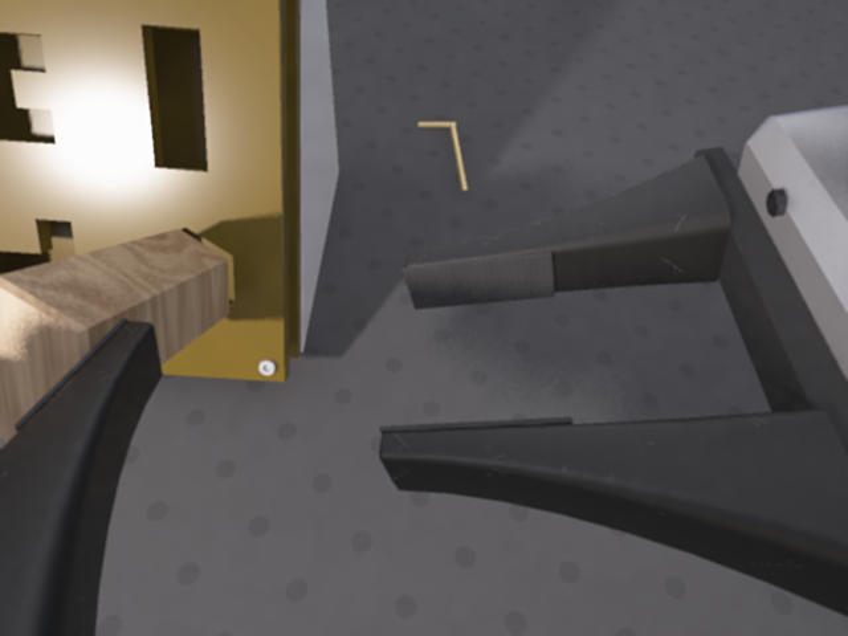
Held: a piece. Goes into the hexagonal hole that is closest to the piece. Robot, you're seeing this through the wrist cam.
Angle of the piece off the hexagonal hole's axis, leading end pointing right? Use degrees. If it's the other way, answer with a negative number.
1
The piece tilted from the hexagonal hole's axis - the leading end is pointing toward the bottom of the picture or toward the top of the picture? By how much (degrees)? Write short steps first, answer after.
Leading end at [182, 283]
50 mm back along its center line: [73, 336]
If it were straight, that would be at [79, 354]
The difference has a component of 18.0 px toward the top of the picture
At about 4.83 px/mm, that's 18.0 / 4.83 = 3.7 mm
Its rear end leans asin(3.7 / 50) = 4° that way, so its leading end points toward the bottom of the picture
Answer: down, 4°
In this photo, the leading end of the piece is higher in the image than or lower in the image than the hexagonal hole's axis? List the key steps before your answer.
Leading end at [182, 283], hexagonal hole at [189, 277]
Gap along the axis ≈ 12.8 mm
Pushed straight in, it lands at [199, 271]
Its miss has a component of 6.5 px toward the top of the picture
Scale that way ≈ 3.21 px/mm
Offset = 6.5 / 3.21 = 2.0 mm
Answer: higher
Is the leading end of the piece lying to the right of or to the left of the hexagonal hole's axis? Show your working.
Leading end at [182, 283], hexagonal hole at [189, 277]
Gap along the axis ≈ 12.8 mm
Pushed straight in, it lands at [199, 271]
Its miss has a component of 11.4 px right
Scale that way ≈ 3.29 px/mm
Offset = 11.4 / 3.29 = 3.5 mm
Answer: right
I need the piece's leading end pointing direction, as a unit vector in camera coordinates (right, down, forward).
[0.01, -0.27, 0.96]
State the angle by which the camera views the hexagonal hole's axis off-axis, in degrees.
27°
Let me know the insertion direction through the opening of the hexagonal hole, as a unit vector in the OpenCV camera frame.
[0.00, -0.34, 0.94]
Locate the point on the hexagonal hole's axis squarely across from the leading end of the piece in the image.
[171, 290]
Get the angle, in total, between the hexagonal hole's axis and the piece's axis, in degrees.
4°
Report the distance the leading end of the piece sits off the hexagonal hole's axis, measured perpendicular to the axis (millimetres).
4.0 mm
